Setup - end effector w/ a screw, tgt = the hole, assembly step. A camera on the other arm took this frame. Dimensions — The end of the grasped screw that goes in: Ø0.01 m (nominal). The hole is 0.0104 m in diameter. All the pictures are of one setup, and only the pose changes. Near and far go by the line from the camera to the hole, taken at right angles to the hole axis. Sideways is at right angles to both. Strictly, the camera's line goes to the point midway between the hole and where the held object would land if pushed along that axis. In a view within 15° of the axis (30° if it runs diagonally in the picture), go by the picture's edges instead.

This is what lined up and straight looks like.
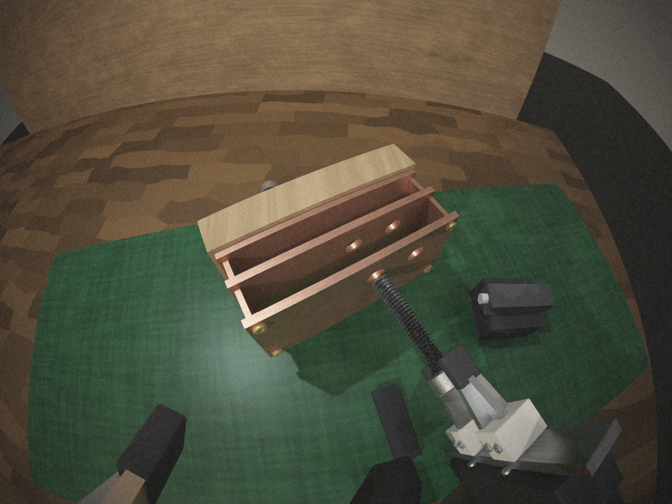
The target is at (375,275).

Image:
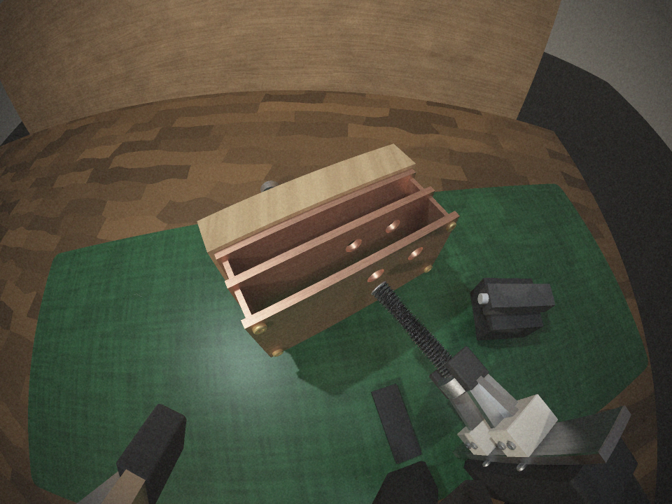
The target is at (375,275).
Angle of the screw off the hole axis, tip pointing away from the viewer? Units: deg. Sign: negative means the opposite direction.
-9
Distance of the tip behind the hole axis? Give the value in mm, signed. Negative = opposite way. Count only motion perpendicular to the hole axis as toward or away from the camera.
-6.9
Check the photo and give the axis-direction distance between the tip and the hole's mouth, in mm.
7.7 mm

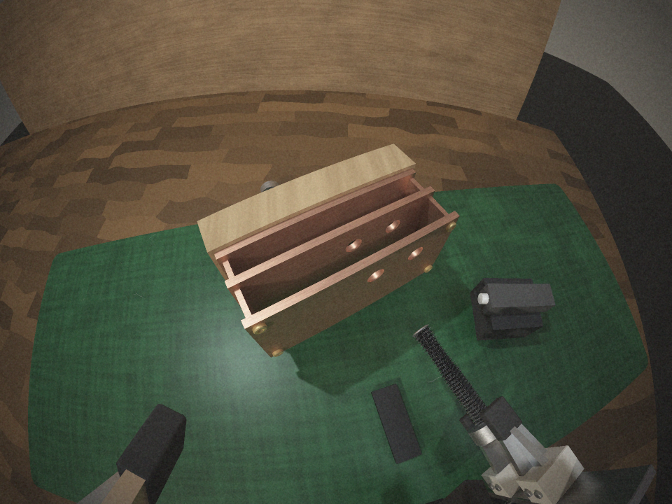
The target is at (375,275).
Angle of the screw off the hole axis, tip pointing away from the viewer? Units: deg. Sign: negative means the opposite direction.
0
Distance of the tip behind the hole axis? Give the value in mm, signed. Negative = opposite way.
0.8
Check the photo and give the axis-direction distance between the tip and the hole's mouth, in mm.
35.8 mm

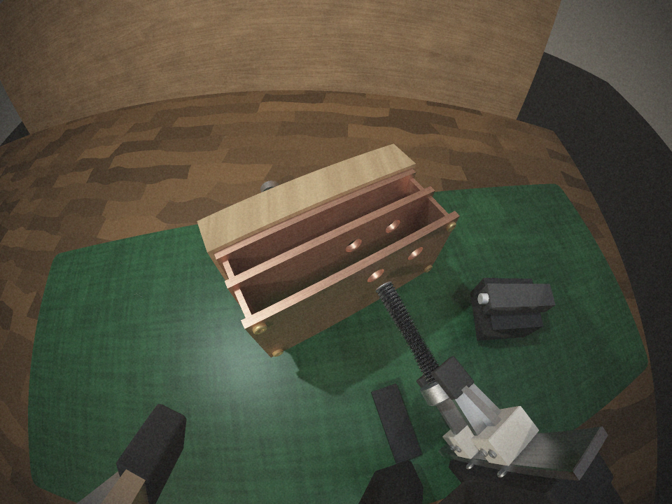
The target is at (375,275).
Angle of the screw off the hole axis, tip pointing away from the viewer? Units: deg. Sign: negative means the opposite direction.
-4
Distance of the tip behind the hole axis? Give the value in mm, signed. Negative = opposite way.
1.5
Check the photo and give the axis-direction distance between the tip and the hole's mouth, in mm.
6.3 mm

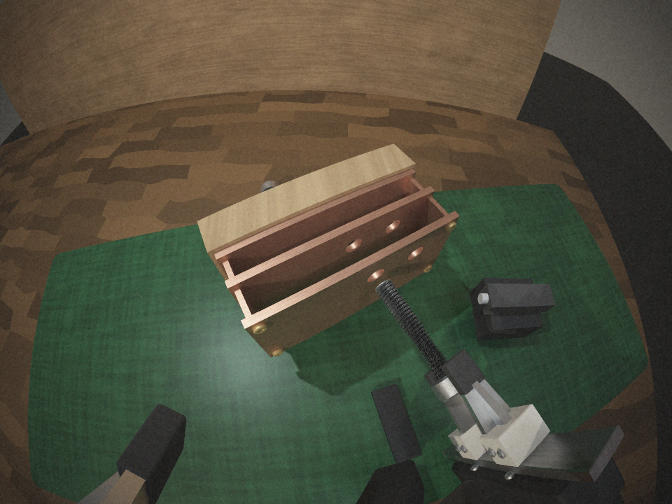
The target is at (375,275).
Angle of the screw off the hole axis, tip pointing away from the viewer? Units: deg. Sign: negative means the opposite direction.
0
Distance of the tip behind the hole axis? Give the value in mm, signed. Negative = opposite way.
0.0
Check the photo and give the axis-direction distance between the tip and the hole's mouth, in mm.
6.1 mm

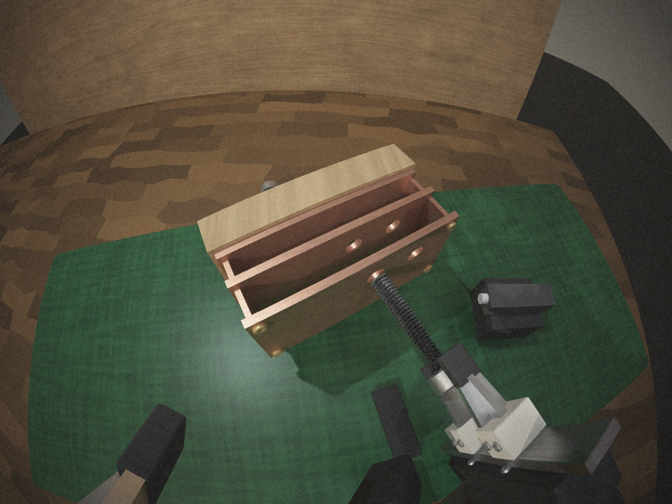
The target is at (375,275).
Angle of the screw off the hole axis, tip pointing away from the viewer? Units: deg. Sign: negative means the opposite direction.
0
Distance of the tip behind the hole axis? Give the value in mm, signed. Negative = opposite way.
0.0
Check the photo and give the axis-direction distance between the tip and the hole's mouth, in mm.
2.2 mm

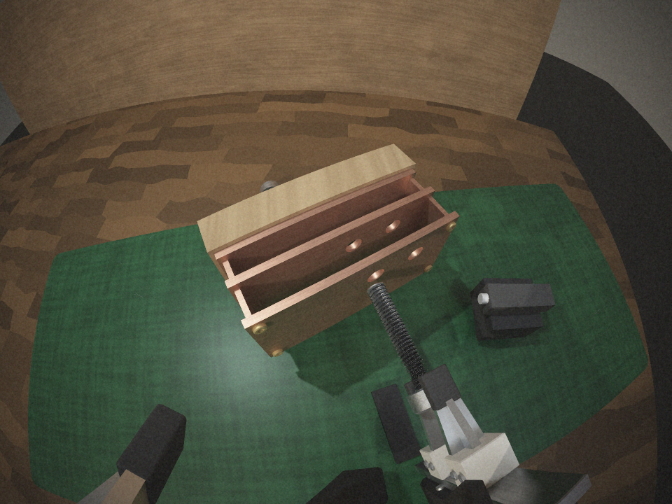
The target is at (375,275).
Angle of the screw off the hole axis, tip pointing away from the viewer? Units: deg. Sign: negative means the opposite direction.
3
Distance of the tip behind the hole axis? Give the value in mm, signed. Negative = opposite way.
-1.4
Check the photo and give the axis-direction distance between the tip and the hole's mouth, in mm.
5.2 mm

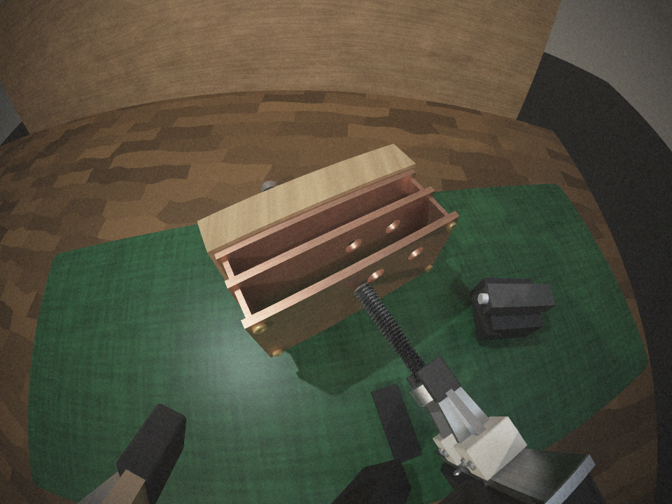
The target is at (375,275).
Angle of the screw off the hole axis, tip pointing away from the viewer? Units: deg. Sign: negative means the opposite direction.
-1
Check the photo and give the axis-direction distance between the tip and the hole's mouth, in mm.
1.9 mm
